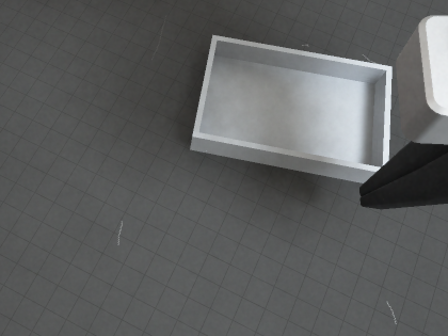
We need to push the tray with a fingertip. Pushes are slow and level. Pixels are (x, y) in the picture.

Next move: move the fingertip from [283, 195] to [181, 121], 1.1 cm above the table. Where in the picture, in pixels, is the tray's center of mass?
[289, 110]

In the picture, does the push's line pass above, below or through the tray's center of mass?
Below it

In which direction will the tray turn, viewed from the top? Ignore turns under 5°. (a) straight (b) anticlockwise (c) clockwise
c
